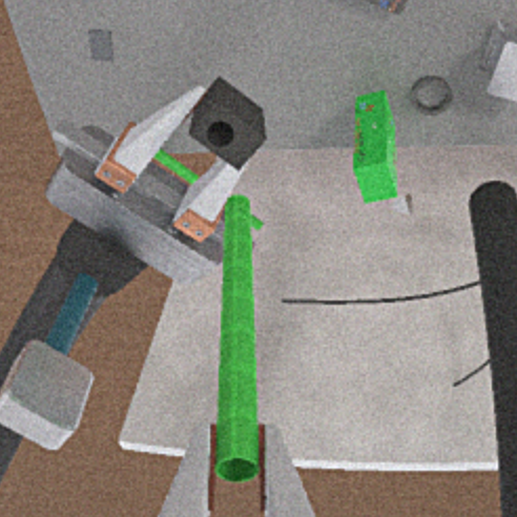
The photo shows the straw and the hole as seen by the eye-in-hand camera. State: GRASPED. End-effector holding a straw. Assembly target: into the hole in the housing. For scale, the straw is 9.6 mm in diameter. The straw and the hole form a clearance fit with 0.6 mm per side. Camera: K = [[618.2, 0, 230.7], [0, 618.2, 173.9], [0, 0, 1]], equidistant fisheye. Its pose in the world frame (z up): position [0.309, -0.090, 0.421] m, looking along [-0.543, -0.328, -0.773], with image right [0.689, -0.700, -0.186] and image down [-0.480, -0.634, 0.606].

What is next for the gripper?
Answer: Move the straw 7.5 mm left and 23.1 mm towards the camera. Then push it straight in.
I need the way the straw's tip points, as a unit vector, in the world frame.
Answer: [-0.28, -0.04, -0.96]
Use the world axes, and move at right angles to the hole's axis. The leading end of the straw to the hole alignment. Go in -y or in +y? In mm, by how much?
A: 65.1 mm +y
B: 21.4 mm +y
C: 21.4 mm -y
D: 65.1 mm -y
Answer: B
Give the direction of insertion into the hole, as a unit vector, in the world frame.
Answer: [-0.28, -0.04, -0.96]
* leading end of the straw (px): [237, 205]
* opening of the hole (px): [220, 134]
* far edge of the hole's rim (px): [220, 146]
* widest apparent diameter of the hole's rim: 28 px
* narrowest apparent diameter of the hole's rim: 26 px
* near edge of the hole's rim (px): [220, 121]
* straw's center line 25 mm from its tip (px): [237, 238]
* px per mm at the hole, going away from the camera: 2.4
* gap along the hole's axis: 14.5 mm
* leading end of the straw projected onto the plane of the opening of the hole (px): [237, 188]
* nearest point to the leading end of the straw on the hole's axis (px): [219, 148]
